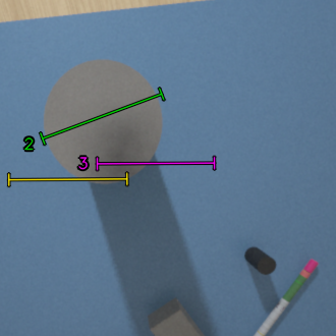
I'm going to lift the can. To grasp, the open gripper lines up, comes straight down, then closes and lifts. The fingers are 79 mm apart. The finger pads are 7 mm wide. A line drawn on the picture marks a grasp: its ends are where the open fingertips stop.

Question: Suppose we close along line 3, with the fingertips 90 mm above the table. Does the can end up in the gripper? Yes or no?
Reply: No
